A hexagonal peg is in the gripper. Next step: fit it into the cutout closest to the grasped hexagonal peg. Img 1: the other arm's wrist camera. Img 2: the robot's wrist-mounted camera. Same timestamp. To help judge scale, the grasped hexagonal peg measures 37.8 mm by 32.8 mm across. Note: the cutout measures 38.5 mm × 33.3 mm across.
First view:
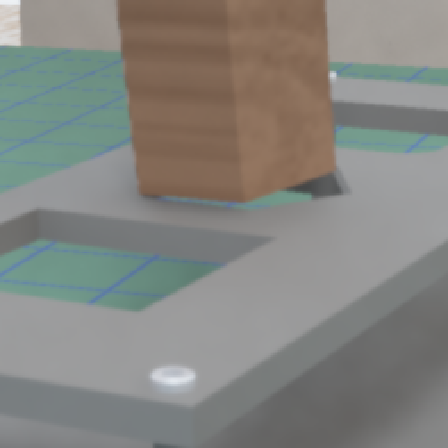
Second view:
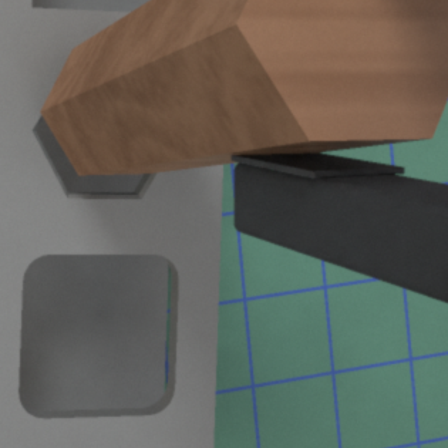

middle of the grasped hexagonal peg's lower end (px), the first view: [232, 162]
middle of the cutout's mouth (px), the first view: [243, 181]
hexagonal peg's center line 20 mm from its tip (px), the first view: [221, 47]
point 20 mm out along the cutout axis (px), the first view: [243, 65]
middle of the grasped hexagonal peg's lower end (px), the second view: [110, 111]
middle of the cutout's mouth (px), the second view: [107, 132]
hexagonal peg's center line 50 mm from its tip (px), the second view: [186, 84]
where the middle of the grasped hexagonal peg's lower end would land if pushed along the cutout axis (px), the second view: [105, 109]
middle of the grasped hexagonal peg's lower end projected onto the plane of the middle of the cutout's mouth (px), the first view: [232, 188]

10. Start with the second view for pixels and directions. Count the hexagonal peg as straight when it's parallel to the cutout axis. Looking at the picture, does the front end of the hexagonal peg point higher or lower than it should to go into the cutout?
lower

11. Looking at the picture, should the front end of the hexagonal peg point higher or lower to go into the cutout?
higher

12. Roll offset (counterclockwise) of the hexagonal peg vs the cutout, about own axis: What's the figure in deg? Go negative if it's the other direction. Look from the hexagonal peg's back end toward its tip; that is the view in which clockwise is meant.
2

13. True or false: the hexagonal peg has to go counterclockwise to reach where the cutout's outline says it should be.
False.

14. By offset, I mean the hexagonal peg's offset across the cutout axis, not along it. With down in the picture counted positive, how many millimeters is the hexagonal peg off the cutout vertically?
-5.6 mm

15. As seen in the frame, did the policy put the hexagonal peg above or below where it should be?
Above

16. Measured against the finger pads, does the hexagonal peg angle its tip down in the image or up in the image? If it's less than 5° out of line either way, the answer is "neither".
down

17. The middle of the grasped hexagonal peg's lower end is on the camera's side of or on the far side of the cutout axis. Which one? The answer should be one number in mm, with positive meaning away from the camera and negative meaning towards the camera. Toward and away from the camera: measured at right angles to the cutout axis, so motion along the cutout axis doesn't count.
-1.9

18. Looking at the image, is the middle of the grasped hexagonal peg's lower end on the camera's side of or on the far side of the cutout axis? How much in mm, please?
camera's side, 1.9 mm
